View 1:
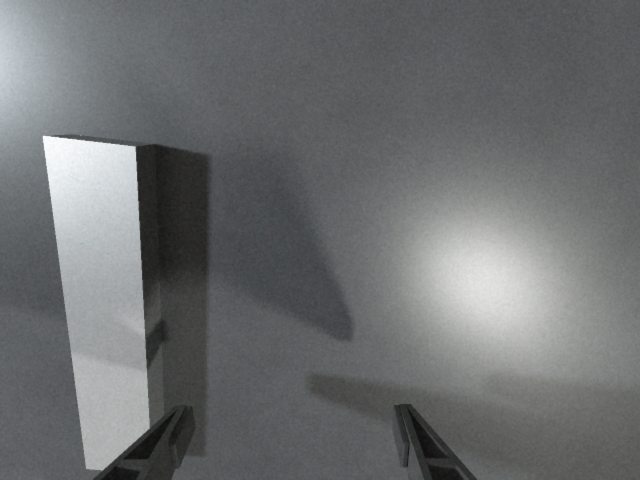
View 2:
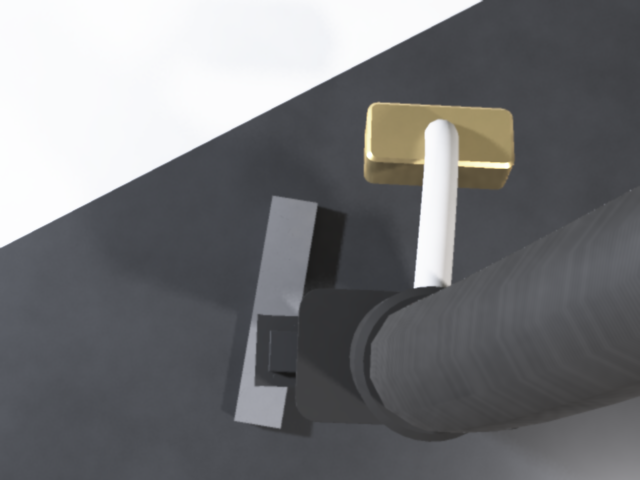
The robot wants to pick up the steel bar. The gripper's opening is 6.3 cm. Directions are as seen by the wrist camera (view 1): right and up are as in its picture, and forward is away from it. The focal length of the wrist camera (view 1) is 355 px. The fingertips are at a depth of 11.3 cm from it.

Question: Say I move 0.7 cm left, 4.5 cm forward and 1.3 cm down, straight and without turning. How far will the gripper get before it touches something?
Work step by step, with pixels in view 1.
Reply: Path of the gripper's tip: (293, 416) to (284, 395)
Height above the table: 2.9 cm to -1.0 cm
After 3.6 cm, a finger hits the table at (366, 390).
Answer: About 3.6 cm

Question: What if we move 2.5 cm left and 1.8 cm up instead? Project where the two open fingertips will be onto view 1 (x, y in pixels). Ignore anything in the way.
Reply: (117, 361) and (314, 360)

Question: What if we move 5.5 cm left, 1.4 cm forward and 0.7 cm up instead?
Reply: (56, 376) and (231, 375)
